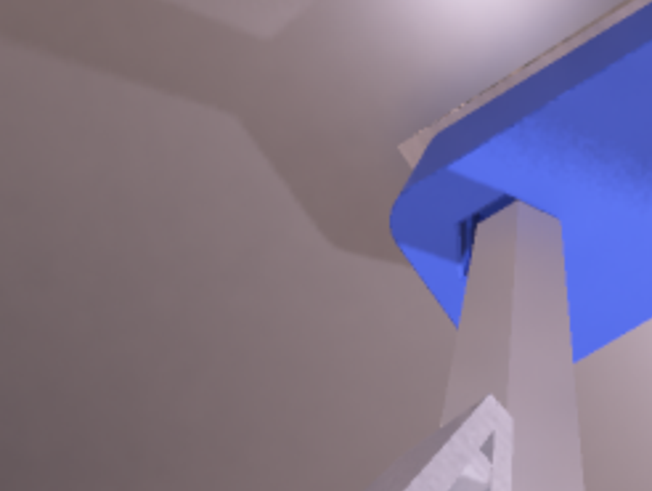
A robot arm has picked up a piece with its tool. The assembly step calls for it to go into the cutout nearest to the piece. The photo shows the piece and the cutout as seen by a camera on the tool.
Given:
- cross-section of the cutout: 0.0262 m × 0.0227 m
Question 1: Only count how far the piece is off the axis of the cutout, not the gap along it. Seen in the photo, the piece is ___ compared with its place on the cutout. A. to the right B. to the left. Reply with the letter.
A

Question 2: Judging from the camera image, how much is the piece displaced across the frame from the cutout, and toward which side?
2 mm toward the right

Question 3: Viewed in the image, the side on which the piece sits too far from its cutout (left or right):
Right

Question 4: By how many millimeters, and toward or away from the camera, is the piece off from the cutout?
2 mm toward the camera.

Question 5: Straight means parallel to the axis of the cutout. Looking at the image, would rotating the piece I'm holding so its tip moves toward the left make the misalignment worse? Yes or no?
Yes

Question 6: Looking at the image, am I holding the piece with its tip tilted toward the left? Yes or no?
Yes

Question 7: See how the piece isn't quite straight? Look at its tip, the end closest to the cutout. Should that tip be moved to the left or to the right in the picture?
Right
